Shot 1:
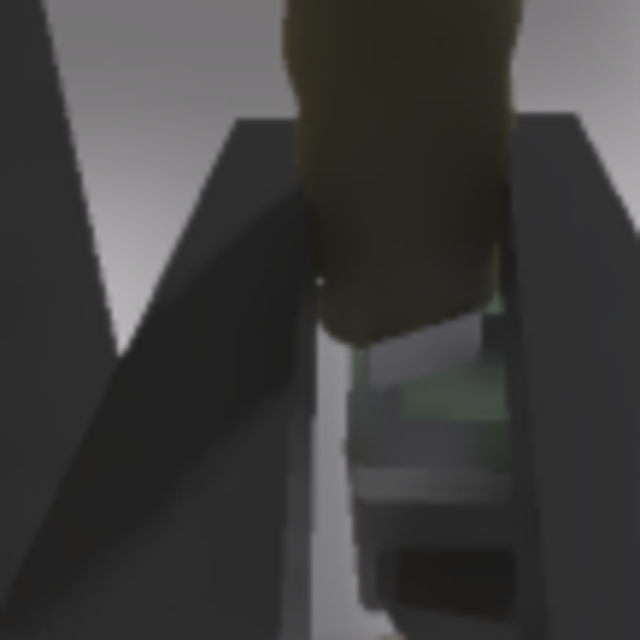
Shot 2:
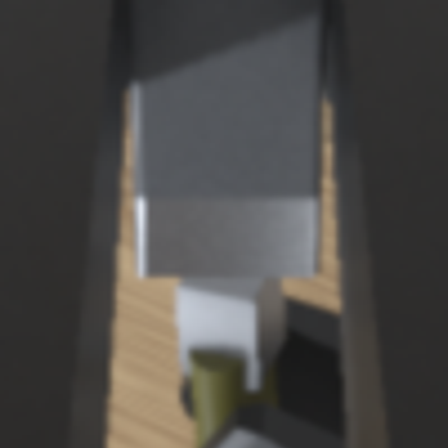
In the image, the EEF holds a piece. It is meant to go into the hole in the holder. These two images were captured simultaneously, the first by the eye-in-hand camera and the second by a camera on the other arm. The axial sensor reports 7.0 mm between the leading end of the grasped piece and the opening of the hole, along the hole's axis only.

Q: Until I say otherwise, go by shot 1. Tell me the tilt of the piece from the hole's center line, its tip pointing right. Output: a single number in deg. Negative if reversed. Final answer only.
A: 0
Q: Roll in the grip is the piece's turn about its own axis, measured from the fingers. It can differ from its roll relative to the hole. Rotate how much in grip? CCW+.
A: -17°
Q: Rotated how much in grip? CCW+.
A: +17°
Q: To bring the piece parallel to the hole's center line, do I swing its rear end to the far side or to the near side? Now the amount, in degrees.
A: 2° to the far side
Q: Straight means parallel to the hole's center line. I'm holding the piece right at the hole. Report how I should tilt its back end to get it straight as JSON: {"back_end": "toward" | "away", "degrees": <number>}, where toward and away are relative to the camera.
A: {"back_end": "away", "degrees": 2}
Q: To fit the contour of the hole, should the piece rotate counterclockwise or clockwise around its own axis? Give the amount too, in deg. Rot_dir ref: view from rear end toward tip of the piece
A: 21° clockwise
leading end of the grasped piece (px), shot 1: (409, 325)
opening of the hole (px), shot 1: (458, 365)
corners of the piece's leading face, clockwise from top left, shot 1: (341, 292), (444, 260), (479, 359), (373, 392)
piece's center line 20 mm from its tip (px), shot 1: (407, 206)
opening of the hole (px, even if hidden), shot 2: (228, 221)
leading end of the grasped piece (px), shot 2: (229, 268)
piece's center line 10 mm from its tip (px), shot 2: (233, 363)
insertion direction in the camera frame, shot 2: [0.00, -0.88, -0.47]
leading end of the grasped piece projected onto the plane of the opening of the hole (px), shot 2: (229, 197)
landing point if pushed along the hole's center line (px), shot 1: (410, 364)
